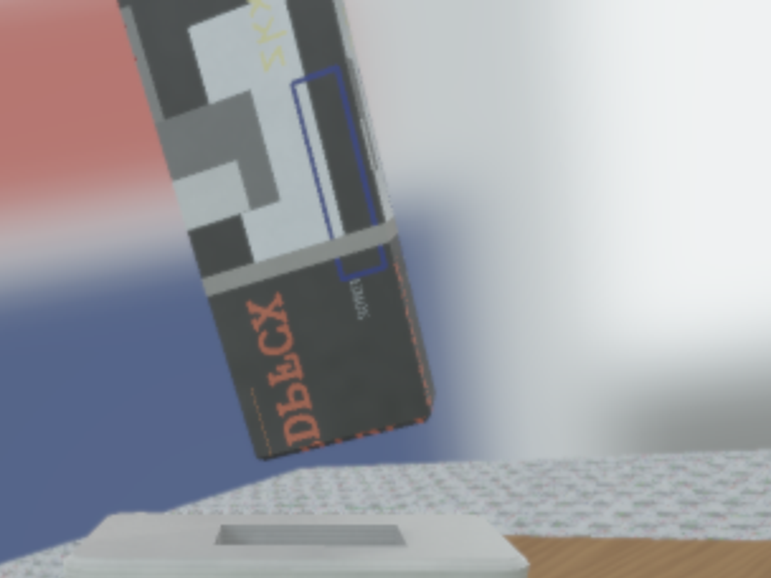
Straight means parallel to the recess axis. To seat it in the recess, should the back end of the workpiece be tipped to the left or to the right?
right
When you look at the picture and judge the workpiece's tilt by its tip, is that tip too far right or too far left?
The tip is too far right.
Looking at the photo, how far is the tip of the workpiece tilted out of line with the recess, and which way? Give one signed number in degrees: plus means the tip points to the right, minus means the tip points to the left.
16°
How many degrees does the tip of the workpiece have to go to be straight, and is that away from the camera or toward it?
7°, toward the camera
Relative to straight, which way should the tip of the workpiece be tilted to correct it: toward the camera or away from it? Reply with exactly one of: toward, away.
toward
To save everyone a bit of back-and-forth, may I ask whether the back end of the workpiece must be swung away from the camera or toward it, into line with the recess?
Away
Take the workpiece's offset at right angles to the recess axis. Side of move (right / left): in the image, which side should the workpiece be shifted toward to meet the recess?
Left
